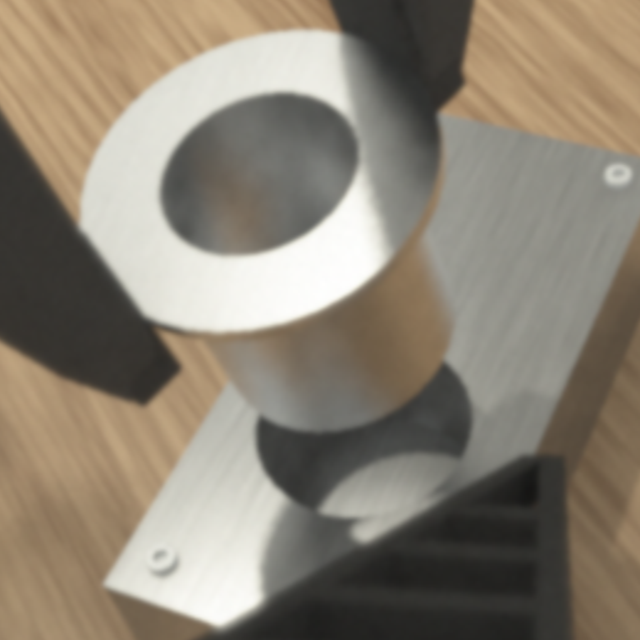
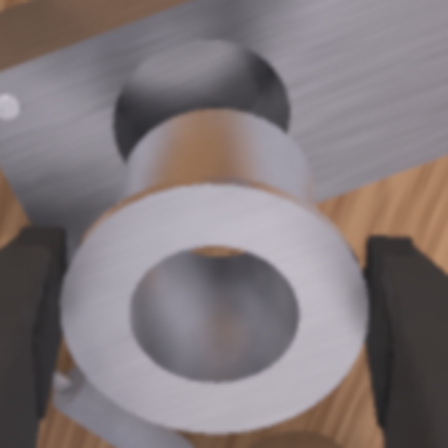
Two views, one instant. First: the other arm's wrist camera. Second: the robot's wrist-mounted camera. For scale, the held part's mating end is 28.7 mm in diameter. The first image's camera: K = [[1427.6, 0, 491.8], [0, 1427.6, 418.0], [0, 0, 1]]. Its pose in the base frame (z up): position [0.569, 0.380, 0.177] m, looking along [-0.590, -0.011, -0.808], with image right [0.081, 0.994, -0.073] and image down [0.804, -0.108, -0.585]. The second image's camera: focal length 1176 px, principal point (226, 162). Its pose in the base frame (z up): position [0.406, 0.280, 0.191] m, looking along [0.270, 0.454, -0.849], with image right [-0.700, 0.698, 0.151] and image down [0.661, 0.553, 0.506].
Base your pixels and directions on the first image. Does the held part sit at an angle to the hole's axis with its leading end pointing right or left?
right
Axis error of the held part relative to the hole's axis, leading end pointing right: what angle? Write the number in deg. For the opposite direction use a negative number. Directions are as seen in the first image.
8
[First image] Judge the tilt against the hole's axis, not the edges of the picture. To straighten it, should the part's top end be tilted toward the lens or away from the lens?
Away from the lens, 4 degrees.
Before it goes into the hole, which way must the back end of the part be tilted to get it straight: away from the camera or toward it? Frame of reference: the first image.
The back end must be tilted 4° away from the camera.
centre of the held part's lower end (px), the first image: (339, 326)
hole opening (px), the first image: (363, 423)
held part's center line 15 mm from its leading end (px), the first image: (301, 253)
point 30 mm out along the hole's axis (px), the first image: (326, 272)
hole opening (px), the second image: (202, 121)
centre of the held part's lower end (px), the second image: (217, 195)
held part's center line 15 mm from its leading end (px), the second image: (216, 252)
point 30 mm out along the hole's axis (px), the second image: (230, 222)
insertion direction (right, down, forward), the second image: [-0.15, -0.51, 0.85]
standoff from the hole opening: 21.4 mm
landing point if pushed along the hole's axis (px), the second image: (198, 126)
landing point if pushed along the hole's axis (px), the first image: (364, 429)
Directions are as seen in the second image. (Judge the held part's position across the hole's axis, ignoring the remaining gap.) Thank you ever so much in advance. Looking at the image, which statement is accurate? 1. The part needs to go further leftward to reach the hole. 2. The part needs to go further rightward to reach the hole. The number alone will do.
2
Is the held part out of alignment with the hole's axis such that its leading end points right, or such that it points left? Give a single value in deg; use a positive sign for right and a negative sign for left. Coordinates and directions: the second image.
9
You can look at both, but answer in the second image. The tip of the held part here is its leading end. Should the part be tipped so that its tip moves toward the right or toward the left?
Its tip should move toward the left.
